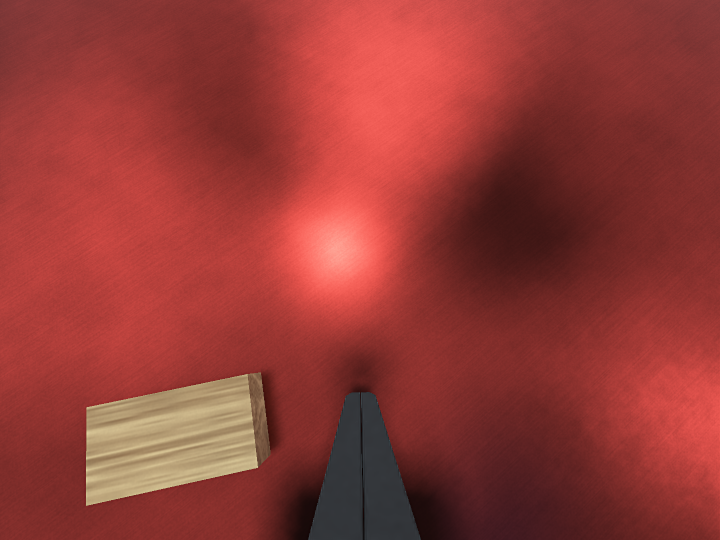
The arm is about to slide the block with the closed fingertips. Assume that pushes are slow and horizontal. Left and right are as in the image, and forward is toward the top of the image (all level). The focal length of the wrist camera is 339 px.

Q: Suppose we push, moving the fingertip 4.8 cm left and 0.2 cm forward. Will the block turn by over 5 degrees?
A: Yes
